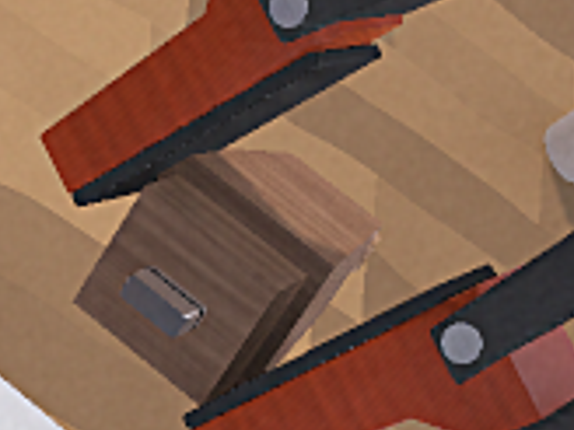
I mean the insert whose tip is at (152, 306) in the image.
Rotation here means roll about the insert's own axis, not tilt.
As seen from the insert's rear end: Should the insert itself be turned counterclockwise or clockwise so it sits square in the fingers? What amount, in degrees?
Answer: 26 degrees counterclockwise
